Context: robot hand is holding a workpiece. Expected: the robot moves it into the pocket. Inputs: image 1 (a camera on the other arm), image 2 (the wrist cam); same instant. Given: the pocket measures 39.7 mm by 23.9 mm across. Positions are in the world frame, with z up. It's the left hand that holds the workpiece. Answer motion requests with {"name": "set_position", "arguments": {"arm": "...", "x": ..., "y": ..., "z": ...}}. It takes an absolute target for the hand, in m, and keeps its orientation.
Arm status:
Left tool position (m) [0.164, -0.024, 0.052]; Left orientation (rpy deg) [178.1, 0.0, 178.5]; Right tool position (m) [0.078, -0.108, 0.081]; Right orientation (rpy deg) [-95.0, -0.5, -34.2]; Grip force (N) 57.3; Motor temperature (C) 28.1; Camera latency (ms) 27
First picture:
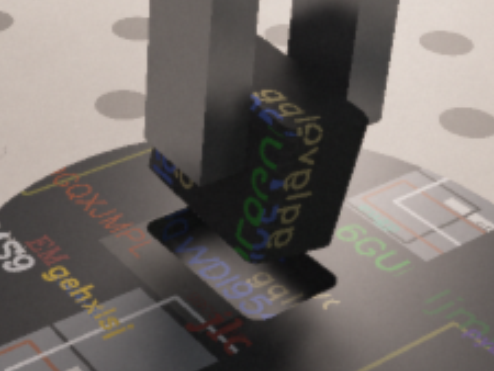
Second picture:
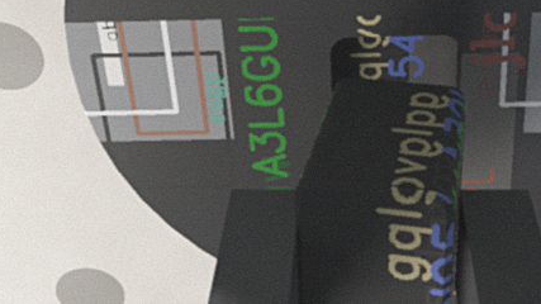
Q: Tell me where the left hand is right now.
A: [0.164, -0.024, 0.052]
